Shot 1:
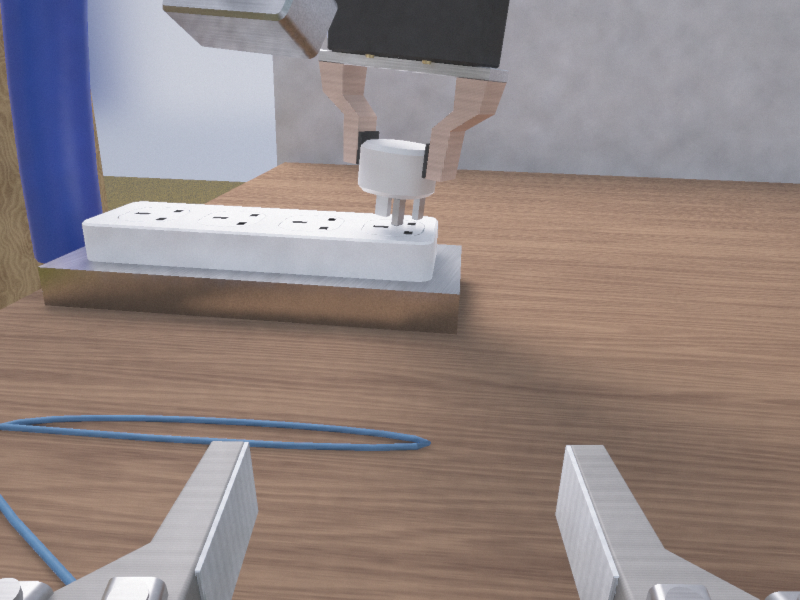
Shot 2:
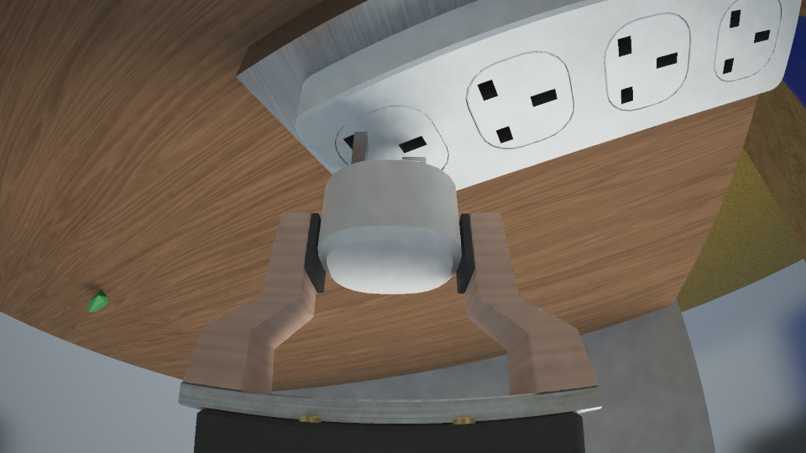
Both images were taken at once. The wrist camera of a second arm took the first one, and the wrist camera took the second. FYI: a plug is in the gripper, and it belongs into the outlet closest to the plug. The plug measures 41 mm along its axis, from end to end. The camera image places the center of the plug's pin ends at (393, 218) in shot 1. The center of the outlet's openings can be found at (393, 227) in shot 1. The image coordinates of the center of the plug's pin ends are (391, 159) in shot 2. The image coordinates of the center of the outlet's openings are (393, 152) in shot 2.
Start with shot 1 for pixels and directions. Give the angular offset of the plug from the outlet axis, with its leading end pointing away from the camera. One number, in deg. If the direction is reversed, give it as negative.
1

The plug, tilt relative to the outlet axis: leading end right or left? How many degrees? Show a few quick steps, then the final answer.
Leading end at (393, 218)
30 mm back along its center line: (398, 165)
If it were straight, that would be at (394, 165)
The difference has a component of 4.2 px right
At about 1.81 px/mm, that's 4.2 / 1.81 = 2.3 mm
Its rear end leans asin(2.3 / 30) = 4° that way, so its leading end points left
=> left, 4°

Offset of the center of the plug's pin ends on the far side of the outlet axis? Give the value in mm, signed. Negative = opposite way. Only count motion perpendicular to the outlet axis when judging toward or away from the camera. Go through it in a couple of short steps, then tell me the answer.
Shot 1: leading end at (393, 218), outlet at (393, 227)
Shot 2: leading end at (391, 159), outlet at (393, 152)
Let g be the gap along the axis, d the offset away from shot 1's camera, and s the offset to the right in shot 1
s ≈ -0.3 mm
In shot 1 it looks 4.9 mm out along the axis: 0.97 g + 0.24 d = 4.9
In shot 2 it looks -0.8 mm across the axis (right is positive): 0.5 d - 0.87 s = -0.8
Solving: g = 5.6 mm, d = -2.1 mm
=> -2.1

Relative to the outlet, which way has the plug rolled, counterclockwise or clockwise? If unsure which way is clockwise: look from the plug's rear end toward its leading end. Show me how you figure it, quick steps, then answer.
Across its leading end, its midline runs from (376, 214) to (410, 222)
Matched to the outlet, that would run from (373, 215) to (413, 221)
So it's rolled about 26° clockwise
=> clockwise
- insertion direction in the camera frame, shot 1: [-0.03, 0.93, 0.36]
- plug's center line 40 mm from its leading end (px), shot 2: (389, 266)
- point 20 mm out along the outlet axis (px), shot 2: (397, 196)
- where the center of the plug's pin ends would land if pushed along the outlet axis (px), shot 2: (391, 148)
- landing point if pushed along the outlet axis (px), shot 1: (393, 228)

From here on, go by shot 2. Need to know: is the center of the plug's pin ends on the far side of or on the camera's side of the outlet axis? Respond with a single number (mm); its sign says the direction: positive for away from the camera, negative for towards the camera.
-2.1

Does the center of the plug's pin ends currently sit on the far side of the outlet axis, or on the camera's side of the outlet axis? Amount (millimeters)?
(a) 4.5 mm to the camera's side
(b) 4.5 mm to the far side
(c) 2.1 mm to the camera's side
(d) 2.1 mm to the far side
c
